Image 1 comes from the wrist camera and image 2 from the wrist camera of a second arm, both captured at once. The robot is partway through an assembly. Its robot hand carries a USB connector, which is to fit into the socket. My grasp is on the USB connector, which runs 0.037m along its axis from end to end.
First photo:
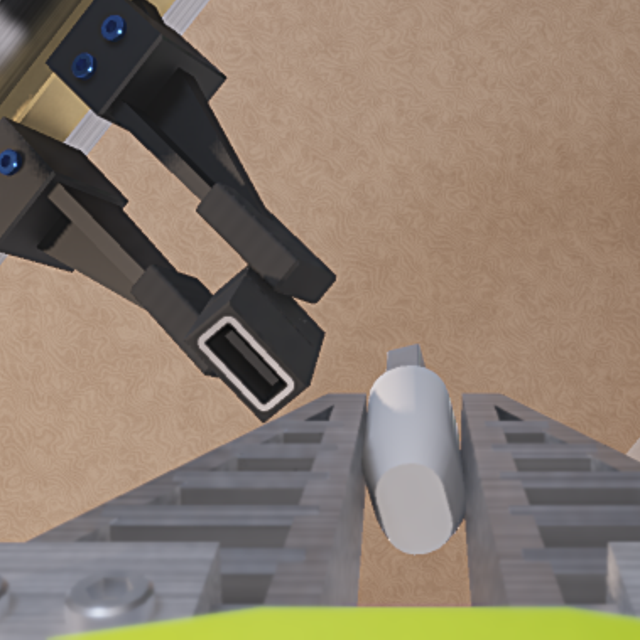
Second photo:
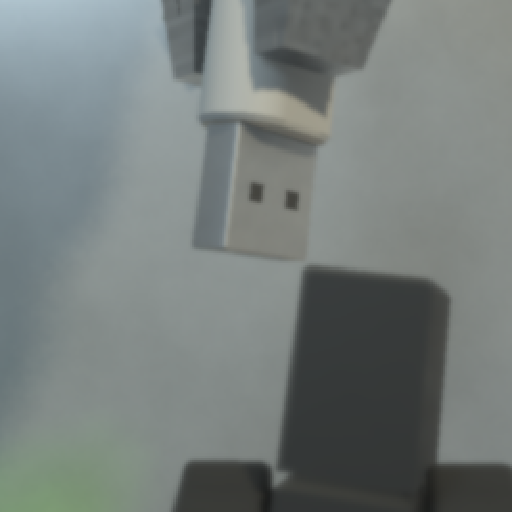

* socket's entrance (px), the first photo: (246, 364)
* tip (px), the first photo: (414, 387)
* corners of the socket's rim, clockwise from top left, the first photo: (203, 342), (228, 320), (289, 385), (263, 406)
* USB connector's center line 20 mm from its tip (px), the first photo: (414, 444)
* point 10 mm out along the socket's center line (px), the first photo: (233, 391)
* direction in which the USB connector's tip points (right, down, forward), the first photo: [0.00, -0.21, 0.98]
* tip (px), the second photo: (250, 255)
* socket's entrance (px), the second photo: (385, 279)
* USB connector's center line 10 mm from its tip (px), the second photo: (262, 153)
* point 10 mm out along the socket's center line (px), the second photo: (399, 149)
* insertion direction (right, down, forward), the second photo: [-0.12, 0.95, -0.28]
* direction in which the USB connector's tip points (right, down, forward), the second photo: [-0.09, 0.96, -0.27]
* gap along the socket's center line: 1.7 mm
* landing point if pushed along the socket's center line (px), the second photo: (248, 272)
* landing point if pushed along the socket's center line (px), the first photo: (414, 382)
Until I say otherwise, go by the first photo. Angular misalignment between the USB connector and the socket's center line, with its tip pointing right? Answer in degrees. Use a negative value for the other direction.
0
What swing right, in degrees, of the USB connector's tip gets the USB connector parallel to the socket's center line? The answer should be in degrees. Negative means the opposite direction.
0
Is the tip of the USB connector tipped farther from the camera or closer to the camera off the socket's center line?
farther
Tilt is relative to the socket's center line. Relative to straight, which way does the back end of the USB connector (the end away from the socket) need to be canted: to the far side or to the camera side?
Far side
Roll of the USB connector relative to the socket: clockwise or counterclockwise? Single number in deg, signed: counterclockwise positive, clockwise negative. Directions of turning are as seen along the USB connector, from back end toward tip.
-26
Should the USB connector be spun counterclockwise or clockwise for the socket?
Counterclockwise
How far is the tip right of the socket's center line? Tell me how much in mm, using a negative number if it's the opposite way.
23.1
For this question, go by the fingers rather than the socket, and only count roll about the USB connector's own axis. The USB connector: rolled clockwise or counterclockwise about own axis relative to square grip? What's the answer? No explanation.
counterclockwise
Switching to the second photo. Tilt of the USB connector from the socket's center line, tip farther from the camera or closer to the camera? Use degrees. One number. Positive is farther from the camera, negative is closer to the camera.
0
